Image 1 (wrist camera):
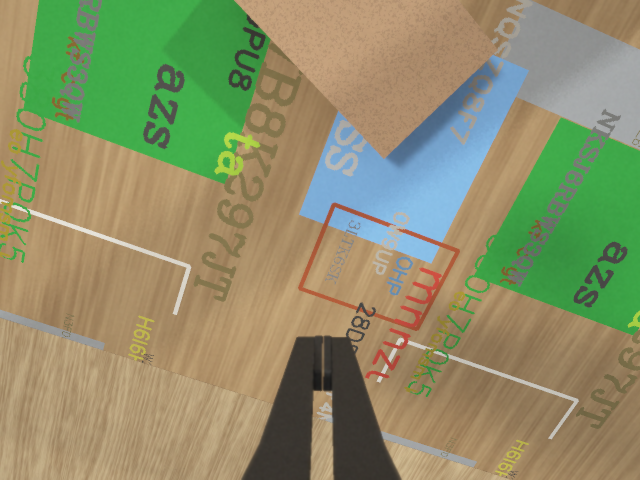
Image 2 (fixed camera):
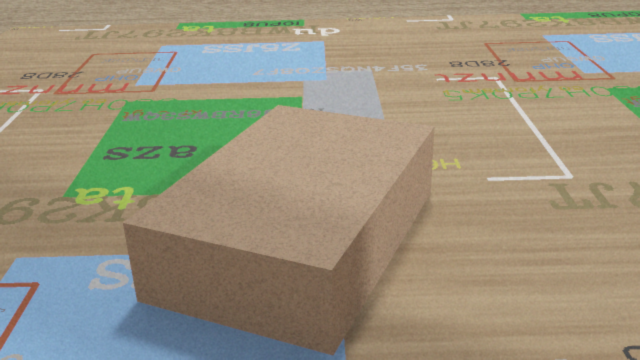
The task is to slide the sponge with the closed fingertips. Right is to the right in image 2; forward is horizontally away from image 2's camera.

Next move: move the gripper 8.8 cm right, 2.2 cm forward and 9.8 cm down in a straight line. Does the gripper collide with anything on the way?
Yes
